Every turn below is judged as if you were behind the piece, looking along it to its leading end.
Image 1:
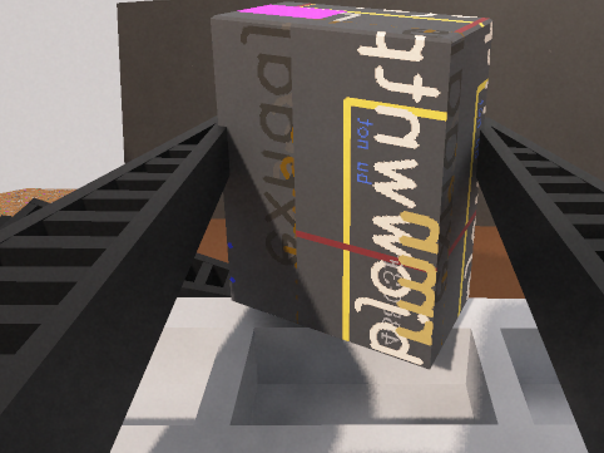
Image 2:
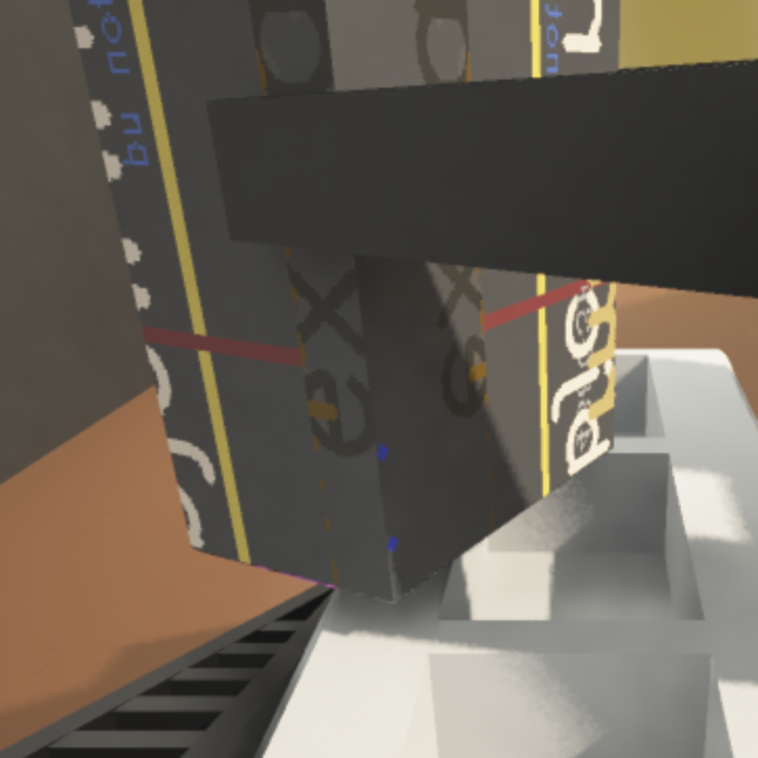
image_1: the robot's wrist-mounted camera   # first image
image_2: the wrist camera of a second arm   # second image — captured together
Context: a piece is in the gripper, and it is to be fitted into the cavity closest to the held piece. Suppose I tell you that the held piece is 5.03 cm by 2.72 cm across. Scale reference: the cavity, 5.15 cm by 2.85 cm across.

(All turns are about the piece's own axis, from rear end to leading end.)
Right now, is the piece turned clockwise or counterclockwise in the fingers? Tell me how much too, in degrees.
Clockwise, 27°
